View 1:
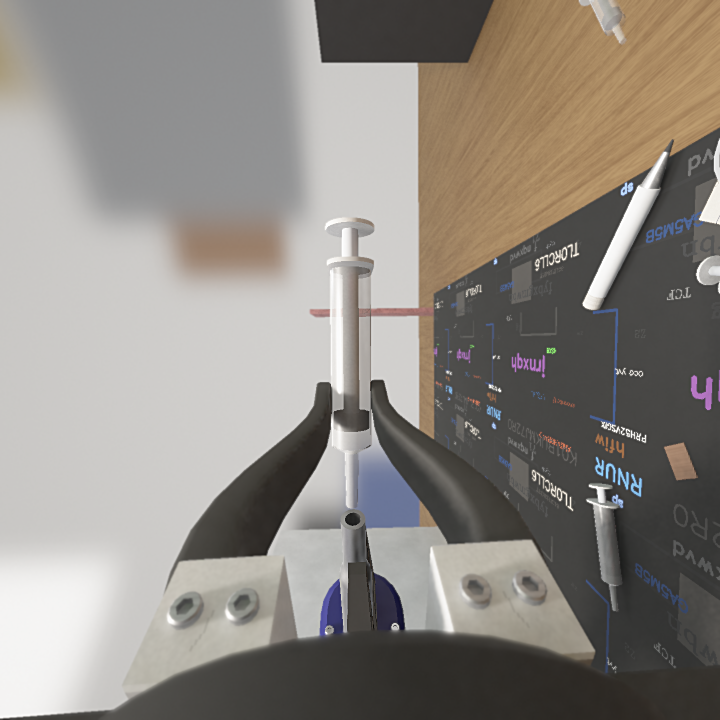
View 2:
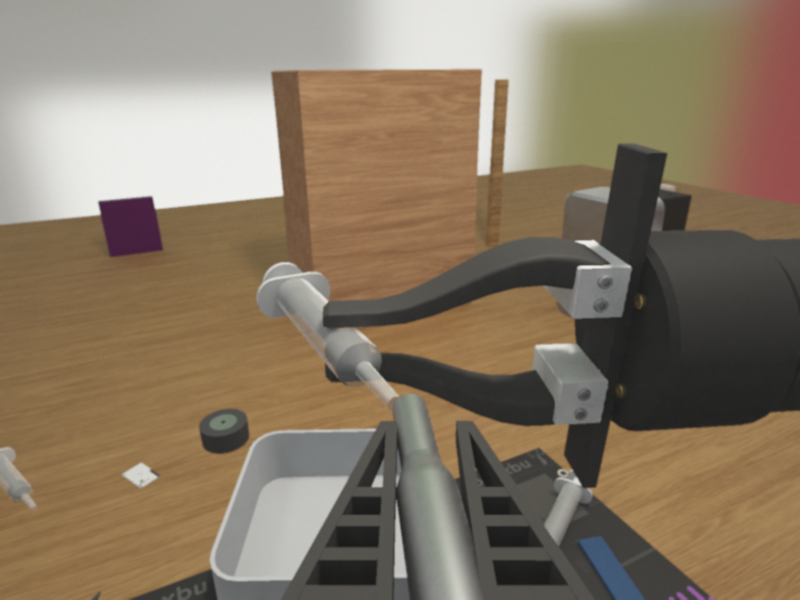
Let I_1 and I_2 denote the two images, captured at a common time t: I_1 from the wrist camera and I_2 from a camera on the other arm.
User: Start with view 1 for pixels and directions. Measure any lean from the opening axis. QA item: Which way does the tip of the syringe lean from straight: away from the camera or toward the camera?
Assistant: The tip leans 21° toward the camera.

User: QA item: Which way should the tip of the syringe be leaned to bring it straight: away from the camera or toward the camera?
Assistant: The tip should be leaned 21° away from the camera.

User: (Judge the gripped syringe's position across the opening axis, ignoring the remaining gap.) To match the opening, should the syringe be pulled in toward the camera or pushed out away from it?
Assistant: Pulled in

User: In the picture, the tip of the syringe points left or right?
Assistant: left

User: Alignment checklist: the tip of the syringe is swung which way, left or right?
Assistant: left
